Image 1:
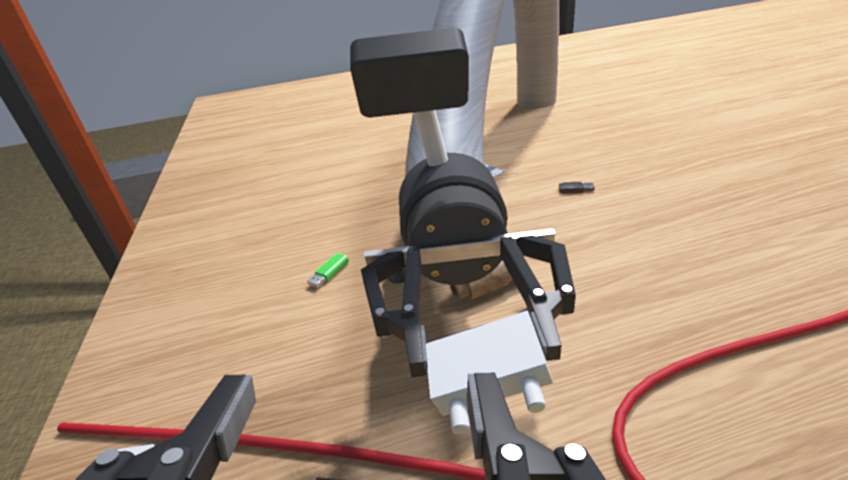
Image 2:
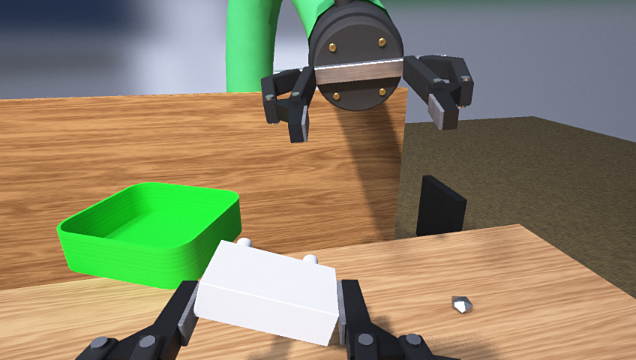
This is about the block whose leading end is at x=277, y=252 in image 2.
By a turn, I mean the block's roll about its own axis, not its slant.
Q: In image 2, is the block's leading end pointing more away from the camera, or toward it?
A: Away

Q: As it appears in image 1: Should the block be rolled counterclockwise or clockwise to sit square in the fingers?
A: Clockwise
